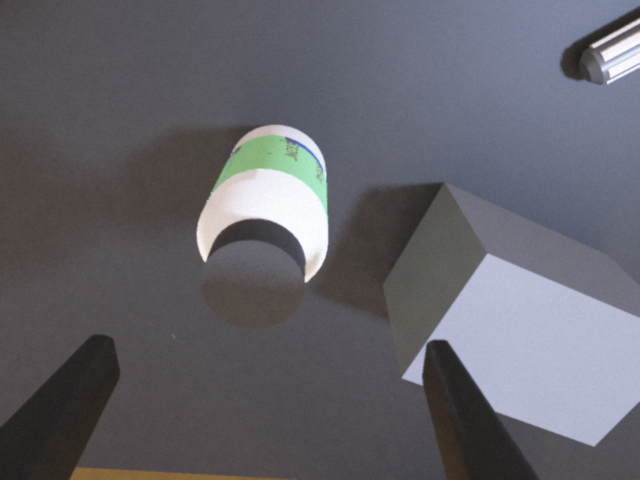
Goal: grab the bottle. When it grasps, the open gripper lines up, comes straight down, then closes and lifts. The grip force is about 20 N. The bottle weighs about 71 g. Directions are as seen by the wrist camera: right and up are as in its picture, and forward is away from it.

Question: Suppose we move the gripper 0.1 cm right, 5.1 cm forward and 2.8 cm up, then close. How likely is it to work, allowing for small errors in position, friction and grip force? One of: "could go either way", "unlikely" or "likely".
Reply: likely
